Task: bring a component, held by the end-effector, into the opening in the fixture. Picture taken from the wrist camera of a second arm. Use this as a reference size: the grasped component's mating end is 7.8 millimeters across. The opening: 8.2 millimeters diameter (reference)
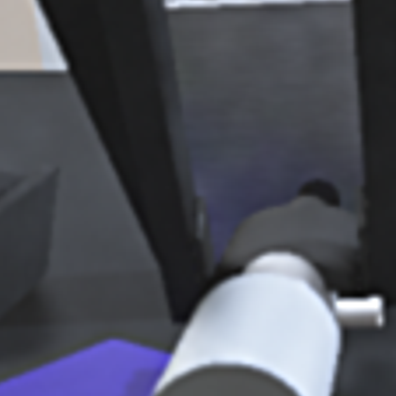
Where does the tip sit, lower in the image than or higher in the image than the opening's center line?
Higher
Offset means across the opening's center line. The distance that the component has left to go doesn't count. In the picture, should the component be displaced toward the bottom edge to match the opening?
Yes
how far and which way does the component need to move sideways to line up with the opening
1.5 mm right
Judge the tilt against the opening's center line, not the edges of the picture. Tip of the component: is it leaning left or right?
Right.
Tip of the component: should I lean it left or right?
Left.
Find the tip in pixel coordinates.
(307, 216)
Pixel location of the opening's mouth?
(318, 200)
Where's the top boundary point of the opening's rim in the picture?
(317, 179)
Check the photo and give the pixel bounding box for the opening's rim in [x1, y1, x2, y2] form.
[296, 179, 340, 220]
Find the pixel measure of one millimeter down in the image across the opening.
5.1
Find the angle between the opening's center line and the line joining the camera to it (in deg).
15
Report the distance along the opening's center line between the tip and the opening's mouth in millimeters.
Unclear from nearly end-on: roughly 0 to 24 mm. A look from the side would settle it.
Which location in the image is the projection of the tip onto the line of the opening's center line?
(317, 229)
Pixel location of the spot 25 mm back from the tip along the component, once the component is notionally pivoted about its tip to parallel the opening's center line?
(304, 260)
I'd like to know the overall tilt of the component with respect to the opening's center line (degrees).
4
